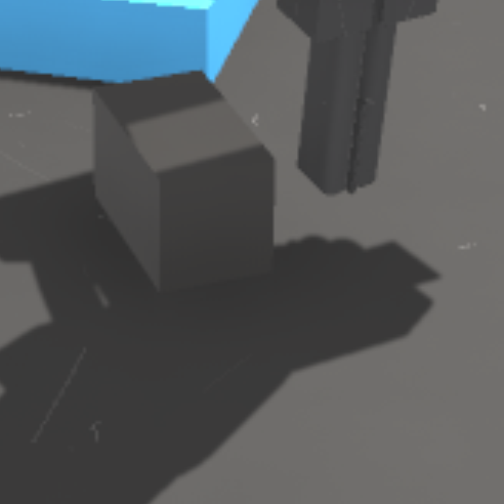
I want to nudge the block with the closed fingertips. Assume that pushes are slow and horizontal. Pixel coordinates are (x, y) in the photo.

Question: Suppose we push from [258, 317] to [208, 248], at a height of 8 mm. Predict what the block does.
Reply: It slides along with almost no turn.
